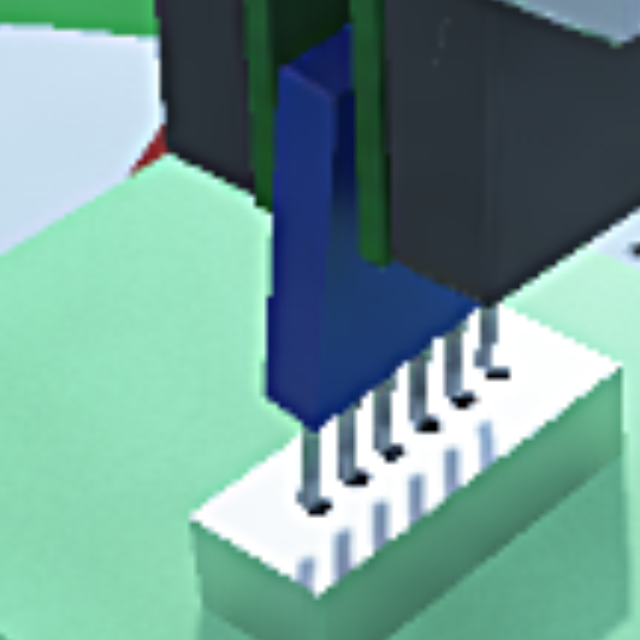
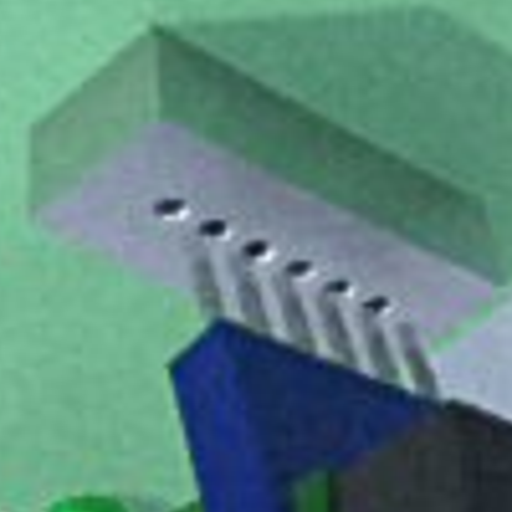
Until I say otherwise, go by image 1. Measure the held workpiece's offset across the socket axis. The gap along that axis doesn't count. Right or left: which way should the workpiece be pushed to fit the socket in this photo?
It should be pushed to the right.
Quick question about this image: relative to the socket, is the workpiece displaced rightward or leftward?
It's displaced leftward.
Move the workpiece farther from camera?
Yes
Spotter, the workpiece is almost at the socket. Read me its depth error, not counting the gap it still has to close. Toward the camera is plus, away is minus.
+1.3 mm
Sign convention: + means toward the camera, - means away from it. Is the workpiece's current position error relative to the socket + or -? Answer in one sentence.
The error is +.
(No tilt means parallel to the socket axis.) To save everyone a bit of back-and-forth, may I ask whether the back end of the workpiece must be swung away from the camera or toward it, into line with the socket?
Away
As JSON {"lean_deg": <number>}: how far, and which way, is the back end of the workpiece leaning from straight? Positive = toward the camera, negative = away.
{"lean_deg": 8}
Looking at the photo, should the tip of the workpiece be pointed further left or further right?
It should be pointed further right.
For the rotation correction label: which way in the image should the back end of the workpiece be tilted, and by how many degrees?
Left, 7°
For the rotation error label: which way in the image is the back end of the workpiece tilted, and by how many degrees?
Right, 7°
